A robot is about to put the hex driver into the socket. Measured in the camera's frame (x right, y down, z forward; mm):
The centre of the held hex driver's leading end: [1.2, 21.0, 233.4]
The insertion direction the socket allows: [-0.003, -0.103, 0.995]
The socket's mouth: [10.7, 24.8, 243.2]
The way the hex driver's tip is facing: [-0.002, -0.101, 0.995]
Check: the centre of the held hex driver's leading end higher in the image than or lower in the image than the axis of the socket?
higher

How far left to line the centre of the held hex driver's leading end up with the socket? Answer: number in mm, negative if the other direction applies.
-9.5

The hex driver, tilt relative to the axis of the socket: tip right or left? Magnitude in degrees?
0 degrees
